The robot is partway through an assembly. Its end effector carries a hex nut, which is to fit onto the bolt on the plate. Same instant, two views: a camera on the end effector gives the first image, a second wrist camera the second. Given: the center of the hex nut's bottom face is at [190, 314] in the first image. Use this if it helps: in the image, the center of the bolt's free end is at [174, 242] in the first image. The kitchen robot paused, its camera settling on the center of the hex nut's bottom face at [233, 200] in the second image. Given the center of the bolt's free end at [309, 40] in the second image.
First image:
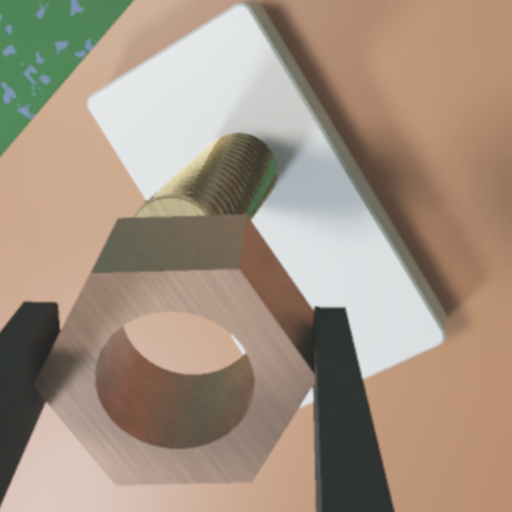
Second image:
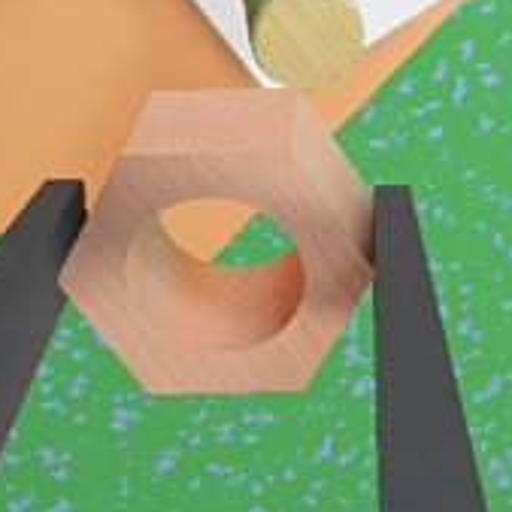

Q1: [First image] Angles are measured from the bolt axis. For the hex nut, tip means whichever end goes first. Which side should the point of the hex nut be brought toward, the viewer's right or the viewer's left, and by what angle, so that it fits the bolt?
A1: The viewer's right, 10°

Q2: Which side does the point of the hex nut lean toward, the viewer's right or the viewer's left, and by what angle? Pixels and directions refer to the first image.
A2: The viewer's left, 10°

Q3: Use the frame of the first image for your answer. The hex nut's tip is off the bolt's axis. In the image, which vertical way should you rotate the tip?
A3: Down

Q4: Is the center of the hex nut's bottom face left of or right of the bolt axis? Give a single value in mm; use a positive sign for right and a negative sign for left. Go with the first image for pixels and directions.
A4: 18.2

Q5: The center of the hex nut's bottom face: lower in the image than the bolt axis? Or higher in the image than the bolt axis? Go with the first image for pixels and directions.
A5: Higher
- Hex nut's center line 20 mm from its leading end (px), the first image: [175, 380]
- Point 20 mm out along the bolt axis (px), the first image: [144, 276]
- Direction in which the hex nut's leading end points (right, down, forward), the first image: [0.01, -0.31, 0.95]
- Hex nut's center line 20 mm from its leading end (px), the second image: [216, 276]
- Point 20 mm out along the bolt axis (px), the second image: [323, 88]
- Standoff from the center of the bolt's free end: 44.8 mm
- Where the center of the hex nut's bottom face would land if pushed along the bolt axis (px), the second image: [219, 68]
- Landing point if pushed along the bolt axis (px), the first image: [249, 229]
